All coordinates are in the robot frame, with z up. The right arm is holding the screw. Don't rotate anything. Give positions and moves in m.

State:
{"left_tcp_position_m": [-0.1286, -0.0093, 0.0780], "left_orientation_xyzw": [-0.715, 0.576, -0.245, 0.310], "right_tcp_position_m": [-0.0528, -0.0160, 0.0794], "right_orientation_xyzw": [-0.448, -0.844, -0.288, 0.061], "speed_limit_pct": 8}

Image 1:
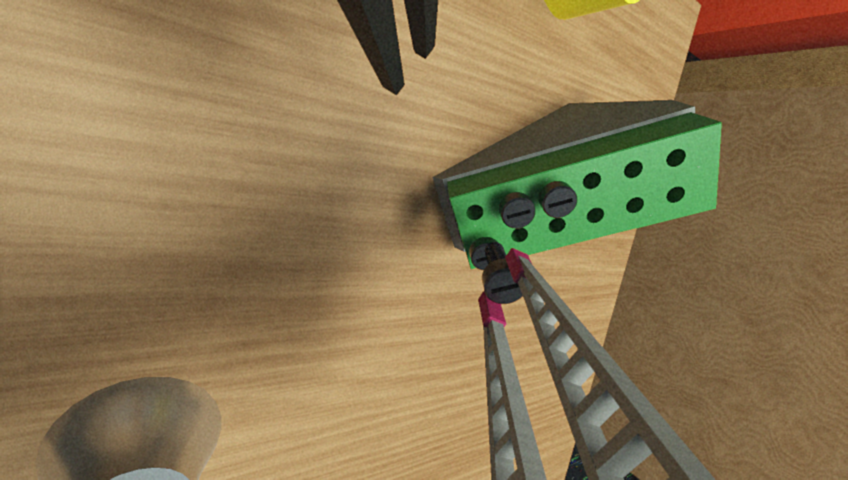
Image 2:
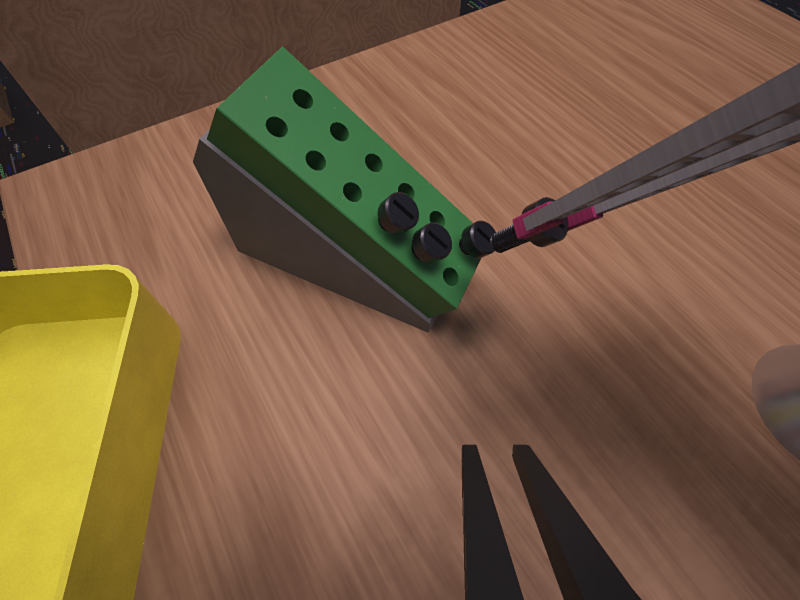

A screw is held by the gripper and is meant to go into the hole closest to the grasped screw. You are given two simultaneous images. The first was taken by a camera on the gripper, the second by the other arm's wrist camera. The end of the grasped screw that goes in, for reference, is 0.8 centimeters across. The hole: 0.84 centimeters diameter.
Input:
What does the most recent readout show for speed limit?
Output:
8%

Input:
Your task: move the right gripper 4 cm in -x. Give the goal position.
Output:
[-0.0928, -0.0160, 0.0794]
